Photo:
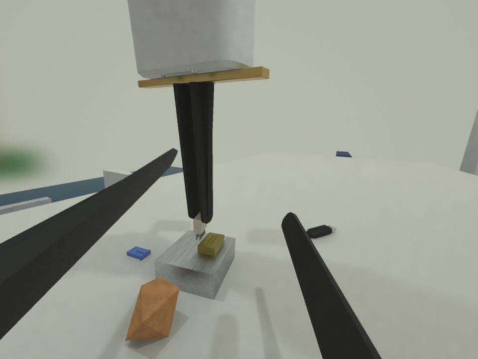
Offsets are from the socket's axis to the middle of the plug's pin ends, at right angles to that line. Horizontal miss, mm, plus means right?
-11.2 mm
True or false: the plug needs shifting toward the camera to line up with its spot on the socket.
True
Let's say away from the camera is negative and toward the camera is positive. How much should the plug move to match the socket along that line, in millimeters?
+4.5 mm
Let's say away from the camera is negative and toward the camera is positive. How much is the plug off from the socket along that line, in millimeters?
-4.5 mm
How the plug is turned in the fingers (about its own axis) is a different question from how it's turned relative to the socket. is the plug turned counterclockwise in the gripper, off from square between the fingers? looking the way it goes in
yes
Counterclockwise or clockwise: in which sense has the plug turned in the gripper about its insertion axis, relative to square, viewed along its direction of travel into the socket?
Counterclockwise
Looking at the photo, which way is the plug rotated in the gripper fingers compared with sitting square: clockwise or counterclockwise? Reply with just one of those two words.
counterclockwise
